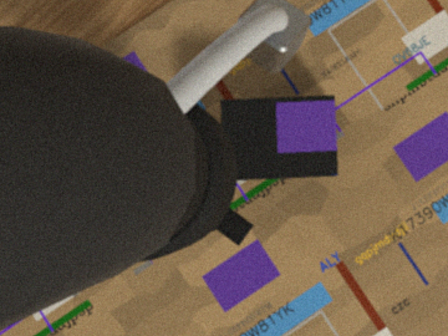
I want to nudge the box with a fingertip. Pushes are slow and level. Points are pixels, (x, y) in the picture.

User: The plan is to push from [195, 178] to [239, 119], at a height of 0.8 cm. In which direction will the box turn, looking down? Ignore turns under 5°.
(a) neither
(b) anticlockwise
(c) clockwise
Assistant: c
